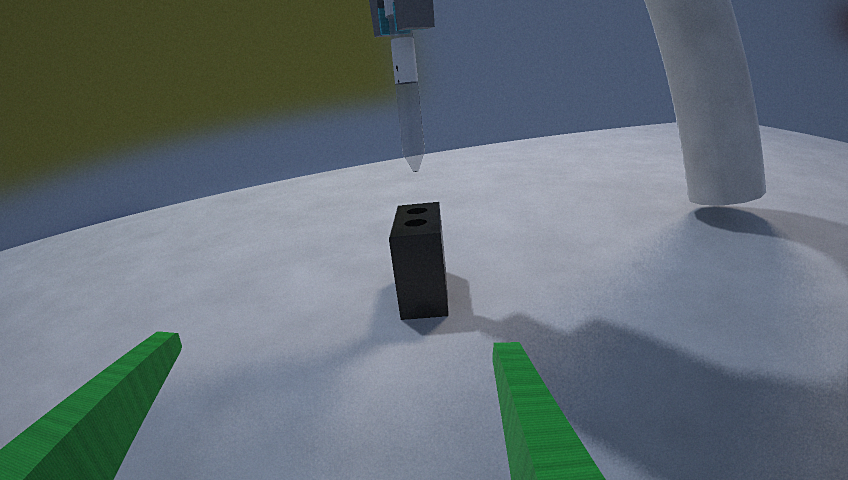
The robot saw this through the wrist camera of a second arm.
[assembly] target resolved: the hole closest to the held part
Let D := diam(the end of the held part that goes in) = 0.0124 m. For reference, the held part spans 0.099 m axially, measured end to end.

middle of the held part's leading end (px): (415,171)
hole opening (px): (415,222)
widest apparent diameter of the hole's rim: 23 px
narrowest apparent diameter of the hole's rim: 7 px
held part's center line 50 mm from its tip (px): (406,81)
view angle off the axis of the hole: 72°
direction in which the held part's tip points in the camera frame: [0.10, 0.96, 0.27]
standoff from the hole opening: 28.7 mm
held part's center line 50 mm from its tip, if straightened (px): (405,80)
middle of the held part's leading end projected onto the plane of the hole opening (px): (421,220)
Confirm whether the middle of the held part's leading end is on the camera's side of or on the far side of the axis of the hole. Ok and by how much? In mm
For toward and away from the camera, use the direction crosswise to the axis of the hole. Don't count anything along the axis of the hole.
far side, 2.4 mm
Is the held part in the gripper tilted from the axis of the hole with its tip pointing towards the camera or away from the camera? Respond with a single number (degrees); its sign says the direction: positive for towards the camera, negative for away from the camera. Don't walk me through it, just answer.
+5
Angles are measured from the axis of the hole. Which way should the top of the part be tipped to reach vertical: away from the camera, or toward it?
toward
